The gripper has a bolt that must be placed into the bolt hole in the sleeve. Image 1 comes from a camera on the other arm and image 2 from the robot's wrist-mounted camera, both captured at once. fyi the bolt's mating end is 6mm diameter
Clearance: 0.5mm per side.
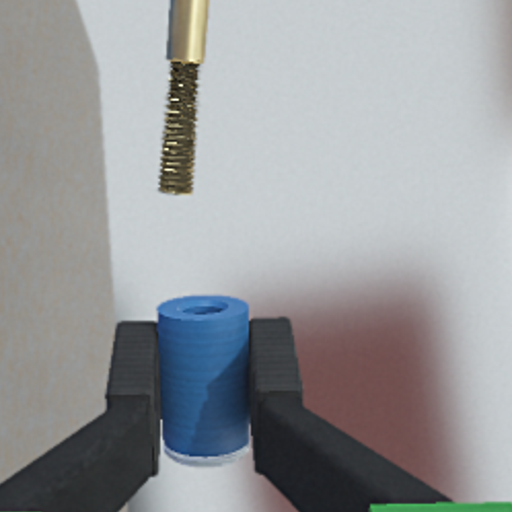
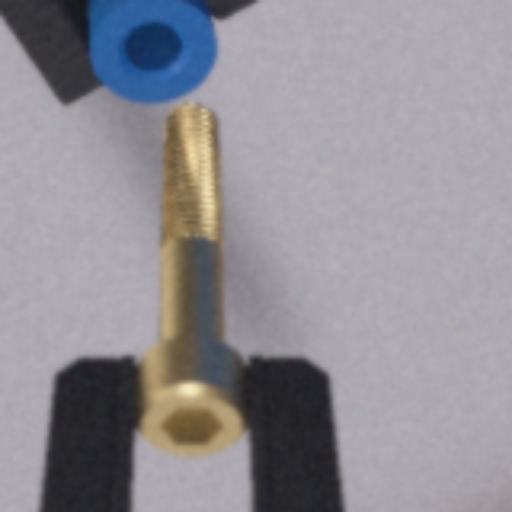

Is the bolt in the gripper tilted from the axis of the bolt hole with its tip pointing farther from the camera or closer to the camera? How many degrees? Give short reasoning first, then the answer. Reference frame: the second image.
Tip at [191, 123]
30 mm back along its center line: [191, 346]
If it were straight, that would be at [224, 329]
The difference has a component of 13.6 px farther from the camera
At about 8.25 px/mm, that's 13.6 / 8.25 = 1.6 mm
Its back end leans asin(1.6 / 30) = 3° that way, so its tip points closer to the camera
Answer: 3° closer

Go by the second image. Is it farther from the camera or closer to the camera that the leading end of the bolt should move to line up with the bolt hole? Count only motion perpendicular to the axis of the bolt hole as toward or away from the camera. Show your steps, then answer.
The second image: tip at [191, 123], bolt hole at [154, 51]
The first image: tip at [175, 192], bolt hole at [202, 306]
Let g be the gap along the axis, d the offset away from the second image's camera, and s the offset to the right in the second image
s ≈ 3.1 mm
In the second image it looks 8.1 mm out along the axis: 0.54 g + 0.84 d - 0.02 s = 8.1
In the first image it looks 18.0 mm out along the axis: 0.96 g + 0.25 d + 0.11 s = 18.0
Solving: g = 19.1 mm, d = -2.5 mm
Answer: Farther
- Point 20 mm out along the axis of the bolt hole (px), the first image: [199, 184]
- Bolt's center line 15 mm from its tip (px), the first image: [182, 91]
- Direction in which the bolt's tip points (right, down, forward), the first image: [-0.08, 0.93, 0.35]
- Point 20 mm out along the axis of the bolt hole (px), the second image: [167, 152]
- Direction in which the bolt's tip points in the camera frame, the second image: [0.00, -0.60, 0.80]
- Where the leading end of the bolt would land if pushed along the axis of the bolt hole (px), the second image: [177, 30]
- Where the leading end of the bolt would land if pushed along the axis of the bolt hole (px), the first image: [179, 309]
